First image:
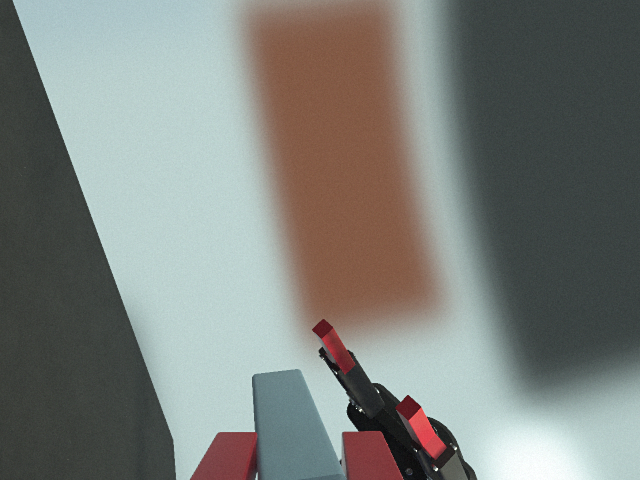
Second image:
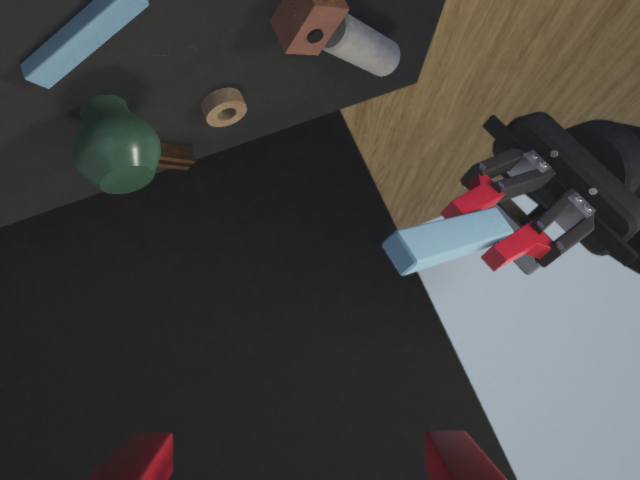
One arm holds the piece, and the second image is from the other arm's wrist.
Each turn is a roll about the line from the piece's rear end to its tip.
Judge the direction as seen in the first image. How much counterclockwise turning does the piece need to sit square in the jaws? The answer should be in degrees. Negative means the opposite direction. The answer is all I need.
-5

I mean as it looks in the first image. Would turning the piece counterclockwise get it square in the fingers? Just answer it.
no
